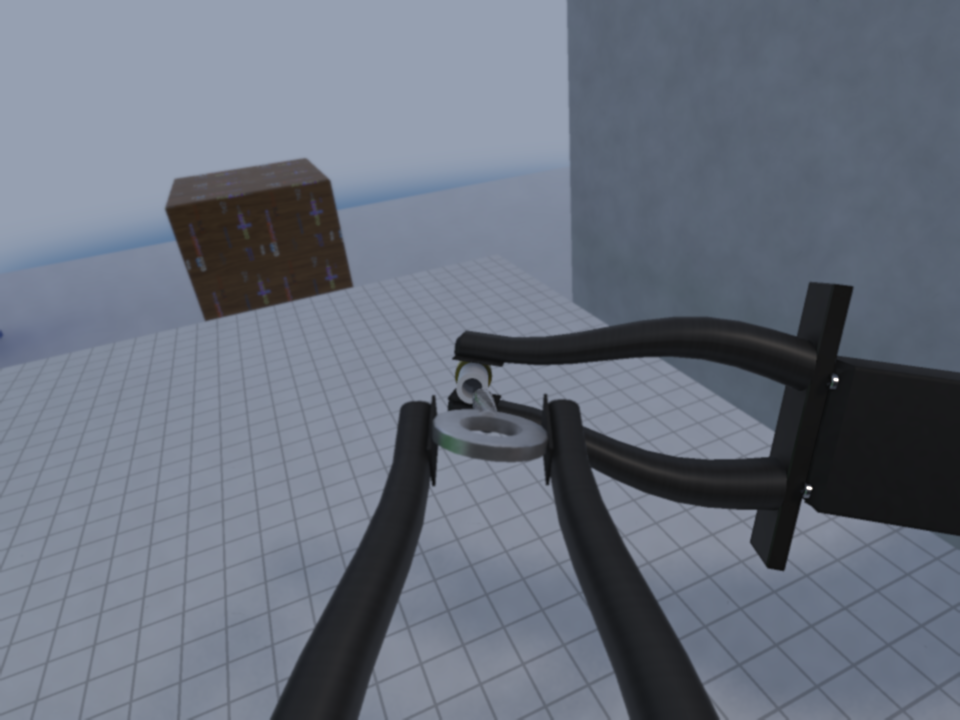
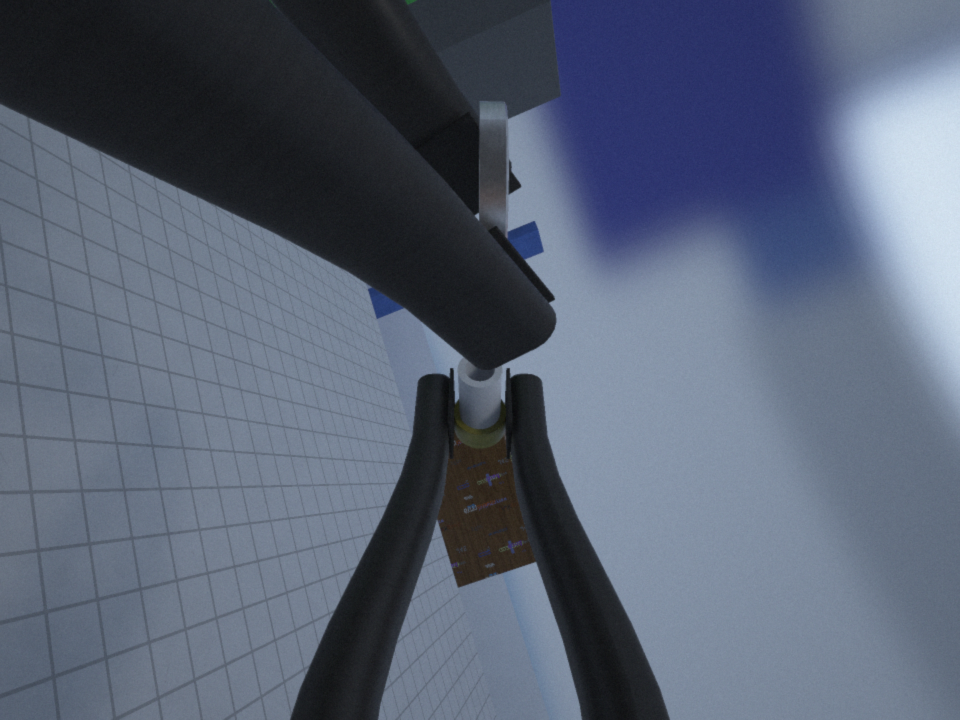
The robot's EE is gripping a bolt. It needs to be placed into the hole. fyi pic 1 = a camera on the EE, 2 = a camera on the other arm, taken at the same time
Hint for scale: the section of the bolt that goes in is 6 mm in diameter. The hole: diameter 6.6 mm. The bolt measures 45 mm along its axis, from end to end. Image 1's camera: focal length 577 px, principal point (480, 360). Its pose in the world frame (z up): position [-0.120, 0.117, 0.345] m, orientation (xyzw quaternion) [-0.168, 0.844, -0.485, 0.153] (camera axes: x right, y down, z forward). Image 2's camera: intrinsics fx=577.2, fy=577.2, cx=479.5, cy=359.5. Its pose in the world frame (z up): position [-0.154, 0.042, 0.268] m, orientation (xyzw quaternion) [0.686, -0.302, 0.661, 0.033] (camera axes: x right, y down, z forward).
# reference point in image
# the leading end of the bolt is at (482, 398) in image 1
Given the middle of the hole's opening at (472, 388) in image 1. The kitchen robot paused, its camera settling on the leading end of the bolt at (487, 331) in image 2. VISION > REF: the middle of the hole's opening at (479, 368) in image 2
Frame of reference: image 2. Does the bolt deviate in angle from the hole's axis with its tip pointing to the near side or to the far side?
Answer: Far side
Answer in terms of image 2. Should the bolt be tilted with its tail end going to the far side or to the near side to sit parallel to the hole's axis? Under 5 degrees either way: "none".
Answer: none
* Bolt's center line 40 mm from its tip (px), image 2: (492, 153)
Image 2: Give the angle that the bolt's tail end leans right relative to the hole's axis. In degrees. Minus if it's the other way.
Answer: 0
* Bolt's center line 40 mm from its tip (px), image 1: (492, 445)
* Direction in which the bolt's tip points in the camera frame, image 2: [-0.01, 0.56, 0.83]
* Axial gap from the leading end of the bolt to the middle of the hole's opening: 16 mm
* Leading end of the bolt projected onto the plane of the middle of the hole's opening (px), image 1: (483, 385)
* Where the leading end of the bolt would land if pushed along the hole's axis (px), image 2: (486, 381)
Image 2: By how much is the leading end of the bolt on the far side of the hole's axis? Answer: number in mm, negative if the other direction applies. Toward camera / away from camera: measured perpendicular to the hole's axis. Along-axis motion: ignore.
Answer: -3
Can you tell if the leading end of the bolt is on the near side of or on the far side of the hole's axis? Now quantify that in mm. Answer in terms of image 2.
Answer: Near side, 3 mm
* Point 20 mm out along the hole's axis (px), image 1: (470, 405)
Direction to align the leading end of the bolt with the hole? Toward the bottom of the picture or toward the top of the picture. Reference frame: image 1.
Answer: Down
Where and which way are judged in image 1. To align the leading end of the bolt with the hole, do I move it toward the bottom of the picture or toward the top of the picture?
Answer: Down
